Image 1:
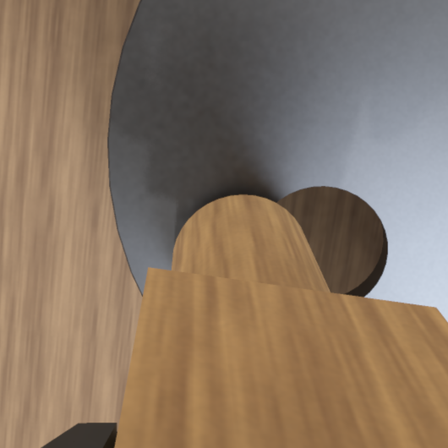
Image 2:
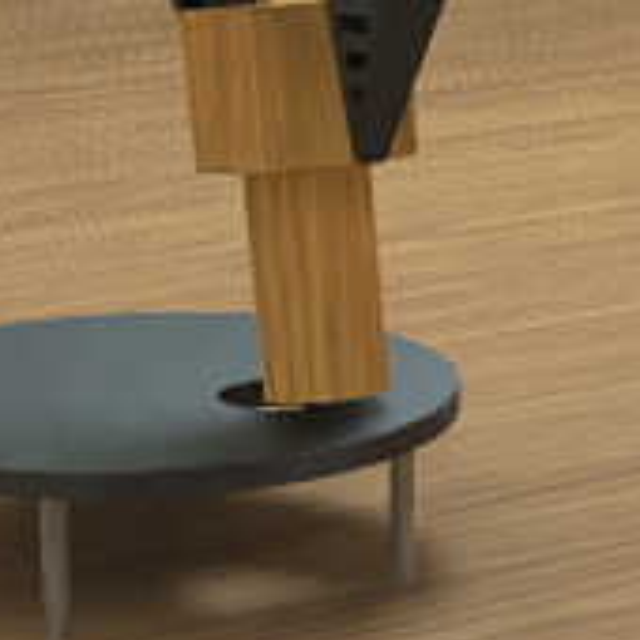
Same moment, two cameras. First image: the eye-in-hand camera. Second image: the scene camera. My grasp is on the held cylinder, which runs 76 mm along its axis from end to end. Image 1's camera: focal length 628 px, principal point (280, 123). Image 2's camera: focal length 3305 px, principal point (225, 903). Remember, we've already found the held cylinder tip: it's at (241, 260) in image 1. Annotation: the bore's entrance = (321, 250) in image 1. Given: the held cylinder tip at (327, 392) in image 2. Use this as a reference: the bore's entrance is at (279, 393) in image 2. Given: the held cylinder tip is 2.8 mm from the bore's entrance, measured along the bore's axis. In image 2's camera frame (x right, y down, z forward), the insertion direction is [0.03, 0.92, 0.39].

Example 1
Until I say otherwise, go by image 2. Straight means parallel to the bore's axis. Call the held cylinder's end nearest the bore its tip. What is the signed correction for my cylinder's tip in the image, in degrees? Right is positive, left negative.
-4°
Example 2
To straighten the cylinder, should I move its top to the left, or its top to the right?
Top to the right
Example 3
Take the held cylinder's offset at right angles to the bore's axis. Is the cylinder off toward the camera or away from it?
toward
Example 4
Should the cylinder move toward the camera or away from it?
away
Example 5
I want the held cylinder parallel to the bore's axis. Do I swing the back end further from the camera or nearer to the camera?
nearer
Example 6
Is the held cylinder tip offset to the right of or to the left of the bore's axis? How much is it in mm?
9.6 mm right
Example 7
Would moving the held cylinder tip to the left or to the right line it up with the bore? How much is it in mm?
9.6 mm left
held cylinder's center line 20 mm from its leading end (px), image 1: (250, 312)
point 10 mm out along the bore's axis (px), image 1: (324, 273)
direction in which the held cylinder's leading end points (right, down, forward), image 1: [-0.13, -0.19, 0.97]
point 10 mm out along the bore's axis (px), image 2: (278, 344)
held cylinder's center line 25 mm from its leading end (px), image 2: (315, 266)
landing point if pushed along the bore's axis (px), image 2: (327, 406)
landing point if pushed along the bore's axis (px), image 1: (242, 254)
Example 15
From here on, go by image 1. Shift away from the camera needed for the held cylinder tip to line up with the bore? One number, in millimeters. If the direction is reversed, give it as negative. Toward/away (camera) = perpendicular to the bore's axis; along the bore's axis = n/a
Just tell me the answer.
-0.6
